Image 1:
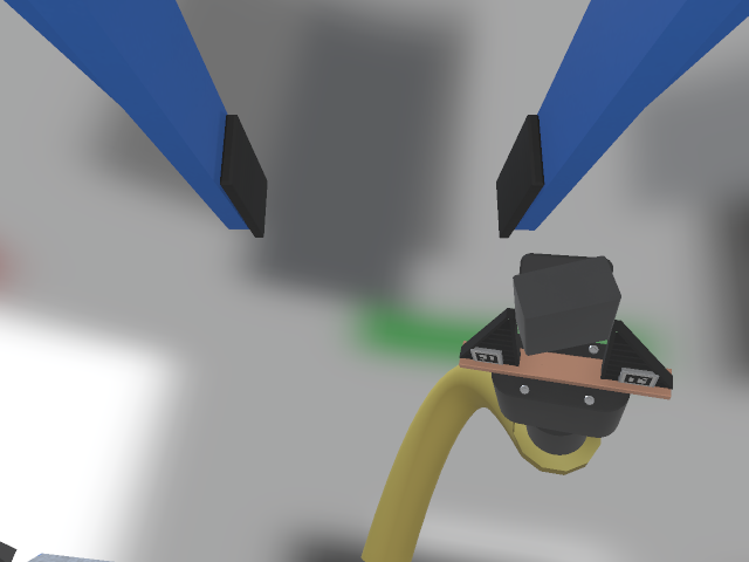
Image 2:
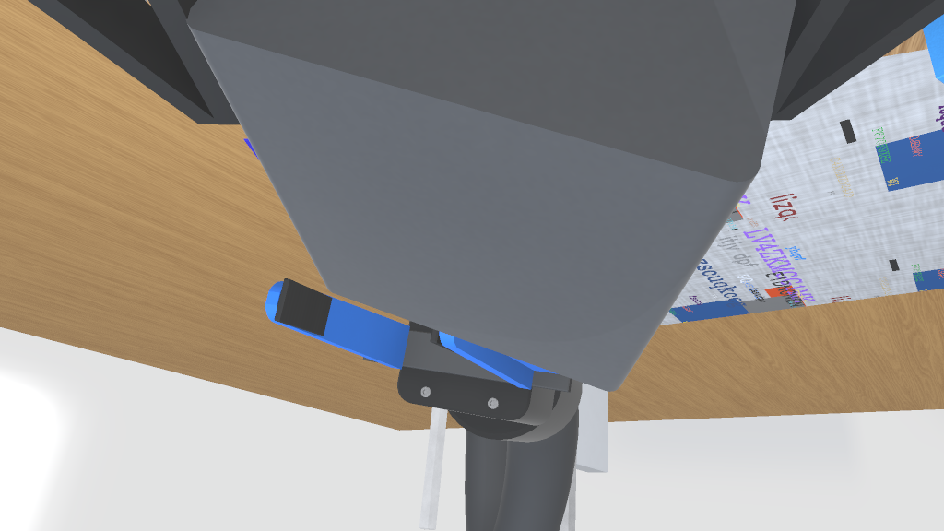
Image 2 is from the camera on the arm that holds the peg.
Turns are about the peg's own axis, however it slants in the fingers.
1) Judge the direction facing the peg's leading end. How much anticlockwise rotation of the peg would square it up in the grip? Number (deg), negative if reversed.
-22
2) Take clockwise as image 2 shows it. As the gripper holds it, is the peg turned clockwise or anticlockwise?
clockwise
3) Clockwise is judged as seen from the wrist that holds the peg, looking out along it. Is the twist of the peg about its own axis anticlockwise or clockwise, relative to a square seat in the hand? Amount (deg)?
clockwise, 22°
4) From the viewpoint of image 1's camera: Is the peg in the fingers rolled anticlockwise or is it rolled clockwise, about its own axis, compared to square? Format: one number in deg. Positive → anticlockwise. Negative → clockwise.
+22
